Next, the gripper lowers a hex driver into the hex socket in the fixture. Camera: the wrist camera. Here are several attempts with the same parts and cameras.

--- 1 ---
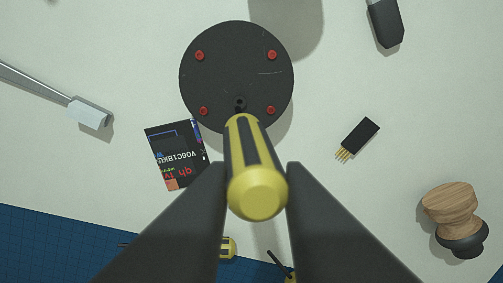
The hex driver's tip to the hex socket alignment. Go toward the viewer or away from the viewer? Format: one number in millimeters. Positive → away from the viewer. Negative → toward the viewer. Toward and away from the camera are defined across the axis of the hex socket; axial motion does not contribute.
0.8
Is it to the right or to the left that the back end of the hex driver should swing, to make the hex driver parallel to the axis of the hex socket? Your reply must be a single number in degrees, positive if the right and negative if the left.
-4
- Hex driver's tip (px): (237, 108)
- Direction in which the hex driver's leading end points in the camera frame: [-0.10, -0.34, 0.94]

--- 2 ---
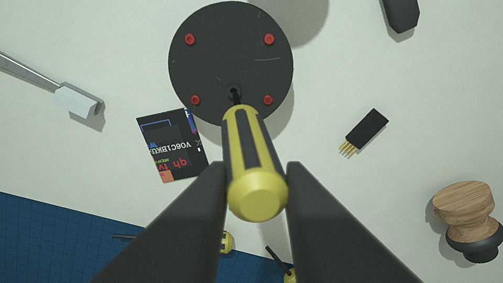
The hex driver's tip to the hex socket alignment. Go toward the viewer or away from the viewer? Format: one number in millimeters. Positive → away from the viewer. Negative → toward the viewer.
-0.7
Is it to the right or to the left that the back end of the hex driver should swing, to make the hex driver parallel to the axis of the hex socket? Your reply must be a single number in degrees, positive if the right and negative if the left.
-7
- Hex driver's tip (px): (235, 95)
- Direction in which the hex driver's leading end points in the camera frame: [-0.11, -0.42, 0.90]

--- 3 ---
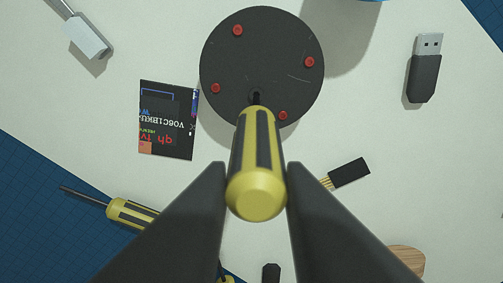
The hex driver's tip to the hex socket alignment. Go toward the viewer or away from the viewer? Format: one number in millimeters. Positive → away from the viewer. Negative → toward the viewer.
0.0
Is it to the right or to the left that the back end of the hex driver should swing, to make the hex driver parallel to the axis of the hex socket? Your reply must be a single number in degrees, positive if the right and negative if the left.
0
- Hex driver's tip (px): (256, 96)
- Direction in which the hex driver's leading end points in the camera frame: [0.02, -0.41, 0.91]
